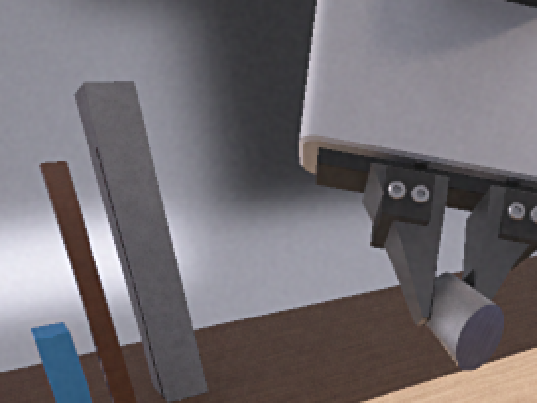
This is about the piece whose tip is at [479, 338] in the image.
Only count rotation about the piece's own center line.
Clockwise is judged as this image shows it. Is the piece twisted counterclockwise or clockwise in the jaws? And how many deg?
14° clockwise
